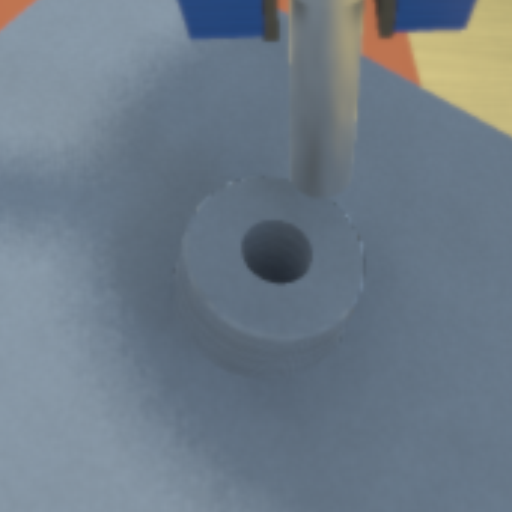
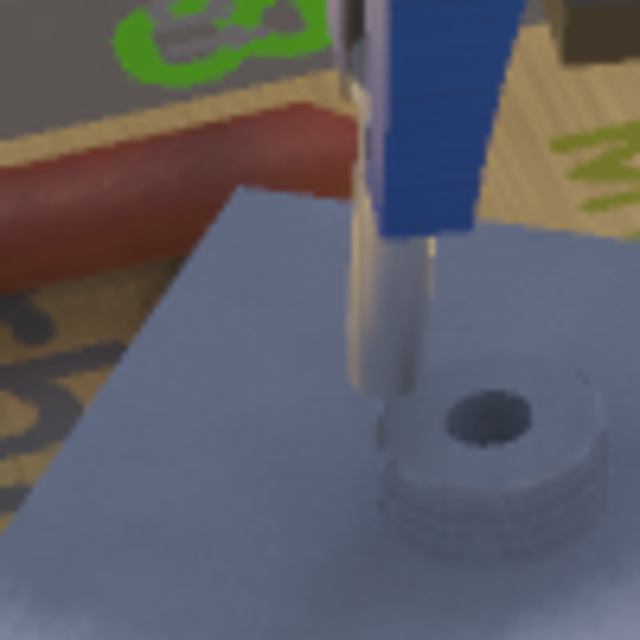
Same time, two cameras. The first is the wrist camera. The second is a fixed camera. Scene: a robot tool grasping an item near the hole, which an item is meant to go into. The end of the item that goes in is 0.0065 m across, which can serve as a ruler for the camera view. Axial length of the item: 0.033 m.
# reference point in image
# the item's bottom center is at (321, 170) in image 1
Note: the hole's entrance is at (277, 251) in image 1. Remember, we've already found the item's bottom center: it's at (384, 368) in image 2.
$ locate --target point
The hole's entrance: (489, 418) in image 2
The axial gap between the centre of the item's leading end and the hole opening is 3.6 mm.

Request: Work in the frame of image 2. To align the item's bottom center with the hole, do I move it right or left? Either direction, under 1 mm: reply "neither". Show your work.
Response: Bottom at (384, 368), hole at (489, 418)
Gap along the axis ≈ 3.6 mm
Pushed straight in, it lands at (388, 406)
Its miss has a component of 98.5 px left
Scale that way ≈ 12.55 px/mm
Offset = 98.5 / 12.55 = 7.8 mm
Answer: Right

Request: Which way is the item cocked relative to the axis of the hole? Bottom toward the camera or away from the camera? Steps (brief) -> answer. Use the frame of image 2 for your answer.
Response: If it were straight, the item would be seen about 55° from end-on
It's seen about 43° from end-on
Its top leans 55 - 43 = 12° toward the camera, so its bottom points away from the camera
Answer: Away

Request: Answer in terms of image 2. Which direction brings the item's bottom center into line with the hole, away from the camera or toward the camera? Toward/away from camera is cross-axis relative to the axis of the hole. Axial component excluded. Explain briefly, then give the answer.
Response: Image 2: bottom at (384, 368), hole at (489, 418)
Image 1: bottom at (321, 170), hole at (277, 251)
Let g be the gap along the axis, d the offset away from image 2's camera, and s the offset to the right in image 2
s ≈ -7.8 mm
In image 2 it looks 4.7 mm out along the axis: 0.81 g + 0.59 d + 0.01 s = 4.7
In image 1 it looks 1.4 mm across the axis (right is positive): 0.98 d + 0.22 s = 1.4
Solving: g = 3.6 mm, d = 3.2 mm
Answer: Toward

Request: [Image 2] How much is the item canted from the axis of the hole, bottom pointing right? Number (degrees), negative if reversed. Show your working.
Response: Bottom at (384, 368)
10 mm back along its center line: (390, 279)
If it were straight, that would be at (373, 262)
The difference has a component of 15.9 px right
At about 12.69 px/mm, that's 15.9 / 12.69 = 1.3 mm
Its top leans asin(1.3 / 10) = 7° that way, so its bottom points left
Answer: -7
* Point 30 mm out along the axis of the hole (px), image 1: (354, 41)
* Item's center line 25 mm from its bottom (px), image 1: (326, 15)
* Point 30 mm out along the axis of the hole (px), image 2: (456, 95)
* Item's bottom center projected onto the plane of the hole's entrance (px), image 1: (313, 191)
